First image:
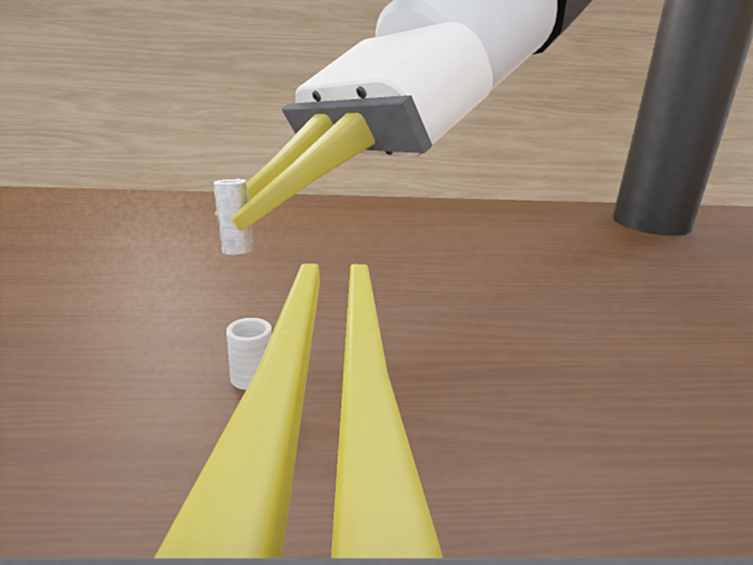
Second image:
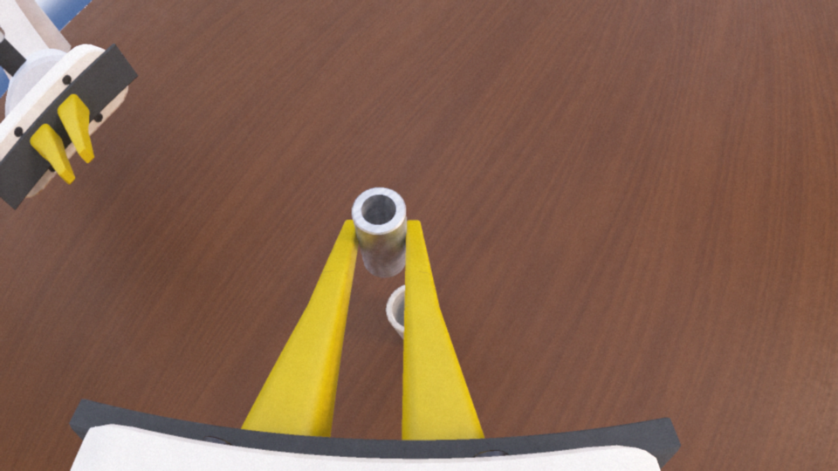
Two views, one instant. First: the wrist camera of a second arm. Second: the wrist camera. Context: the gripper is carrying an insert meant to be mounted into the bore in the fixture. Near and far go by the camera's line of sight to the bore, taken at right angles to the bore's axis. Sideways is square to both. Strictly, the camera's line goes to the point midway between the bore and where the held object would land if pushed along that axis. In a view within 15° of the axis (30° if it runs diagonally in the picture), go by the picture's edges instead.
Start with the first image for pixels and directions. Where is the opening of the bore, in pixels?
[249, 328]

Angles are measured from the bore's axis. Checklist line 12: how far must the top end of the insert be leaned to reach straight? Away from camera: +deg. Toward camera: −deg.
-8.2°

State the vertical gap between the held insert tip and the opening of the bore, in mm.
38.1

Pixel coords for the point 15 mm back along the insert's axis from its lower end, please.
[233, 213]

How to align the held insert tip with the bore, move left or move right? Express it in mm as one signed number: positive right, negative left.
2.5

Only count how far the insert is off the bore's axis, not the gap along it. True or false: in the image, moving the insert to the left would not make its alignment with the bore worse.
False

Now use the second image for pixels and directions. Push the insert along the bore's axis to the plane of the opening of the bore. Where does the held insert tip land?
[406, 298]

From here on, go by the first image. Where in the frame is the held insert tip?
[238, 250]

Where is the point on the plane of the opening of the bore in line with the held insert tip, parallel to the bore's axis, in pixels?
[243, 332]

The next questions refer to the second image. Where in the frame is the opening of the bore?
[411, 307]

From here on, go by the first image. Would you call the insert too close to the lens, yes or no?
Yes

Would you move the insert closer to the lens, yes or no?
No

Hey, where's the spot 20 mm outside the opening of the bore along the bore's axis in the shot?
[246, 287]

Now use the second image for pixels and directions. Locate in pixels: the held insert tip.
[384, 257]

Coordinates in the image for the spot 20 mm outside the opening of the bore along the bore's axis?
[402, 289]

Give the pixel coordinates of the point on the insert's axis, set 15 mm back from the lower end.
[381, 233]

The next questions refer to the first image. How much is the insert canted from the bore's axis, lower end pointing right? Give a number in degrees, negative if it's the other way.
3.2
